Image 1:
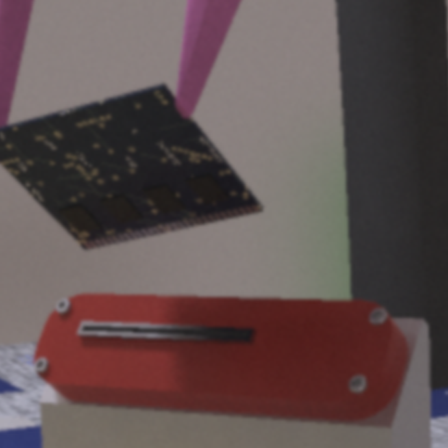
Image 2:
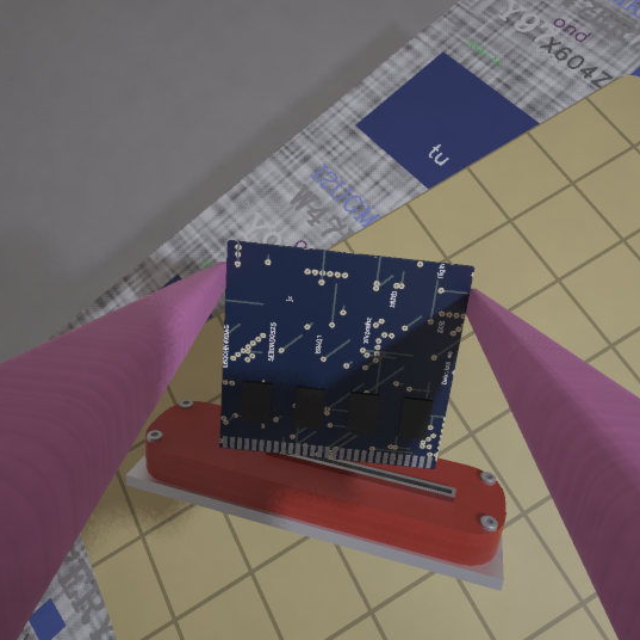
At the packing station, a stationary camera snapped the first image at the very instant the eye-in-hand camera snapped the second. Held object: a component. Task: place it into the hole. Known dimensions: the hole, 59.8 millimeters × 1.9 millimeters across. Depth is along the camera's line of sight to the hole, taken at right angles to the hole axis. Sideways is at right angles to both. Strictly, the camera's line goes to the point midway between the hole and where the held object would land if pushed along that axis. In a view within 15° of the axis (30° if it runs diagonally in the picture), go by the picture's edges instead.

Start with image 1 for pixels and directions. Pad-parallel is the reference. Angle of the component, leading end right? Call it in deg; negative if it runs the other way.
0
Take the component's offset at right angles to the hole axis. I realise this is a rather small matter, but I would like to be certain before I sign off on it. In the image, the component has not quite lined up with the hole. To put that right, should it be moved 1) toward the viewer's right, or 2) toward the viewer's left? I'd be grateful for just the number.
2
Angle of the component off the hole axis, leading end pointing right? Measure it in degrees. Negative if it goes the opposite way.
0
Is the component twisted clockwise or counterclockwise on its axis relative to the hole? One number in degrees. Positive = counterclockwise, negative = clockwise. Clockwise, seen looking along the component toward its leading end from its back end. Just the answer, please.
13
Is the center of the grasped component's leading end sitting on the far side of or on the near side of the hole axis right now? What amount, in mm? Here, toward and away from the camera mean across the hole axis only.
Far side, 8.8 mm
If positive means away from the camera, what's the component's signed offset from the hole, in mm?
+8.8 mm
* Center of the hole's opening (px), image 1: (162, 331)
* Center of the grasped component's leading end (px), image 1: (172, 229)
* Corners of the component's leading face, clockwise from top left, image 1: (88, 245), (261, 207), (260, 212), (88, 250)
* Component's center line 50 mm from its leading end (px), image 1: (83, 130)
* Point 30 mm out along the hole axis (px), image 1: (111, 279)
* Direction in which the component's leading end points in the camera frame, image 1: [0.48, 0.44, 0.76]
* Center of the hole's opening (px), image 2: (358, 468)
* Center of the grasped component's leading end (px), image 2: (327, 457)
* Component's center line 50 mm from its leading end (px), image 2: (347, 287)
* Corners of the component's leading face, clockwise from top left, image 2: (224, 444), (430, 465), (431, 469), (222, 448)
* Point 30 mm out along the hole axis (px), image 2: (370, 387)
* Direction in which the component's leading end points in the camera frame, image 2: [-0.10, 0.94, 0.33]
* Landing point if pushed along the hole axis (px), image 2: (320, 513)
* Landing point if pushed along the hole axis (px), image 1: (203, 264)
